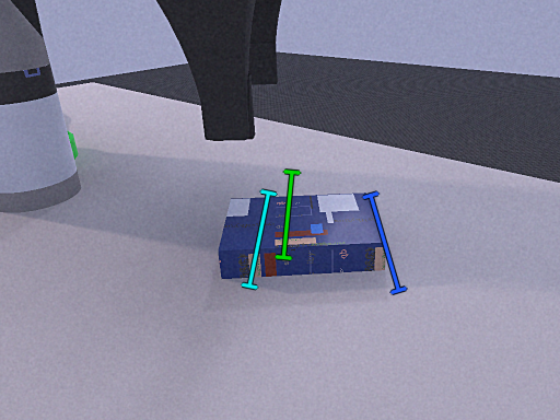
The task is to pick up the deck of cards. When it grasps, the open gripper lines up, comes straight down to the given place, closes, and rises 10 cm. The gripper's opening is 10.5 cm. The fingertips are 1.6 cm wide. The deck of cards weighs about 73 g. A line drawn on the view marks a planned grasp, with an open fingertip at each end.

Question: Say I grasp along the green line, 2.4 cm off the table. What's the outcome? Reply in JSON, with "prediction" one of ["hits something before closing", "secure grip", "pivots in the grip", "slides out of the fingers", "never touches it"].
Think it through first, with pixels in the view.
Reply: Open fingertips: (292, 172) and (283, 257)
Way in: clear.
Between the pads: nothing. They close 0.7 cm short of it.
Answer: {"prediction": "never touches it"}
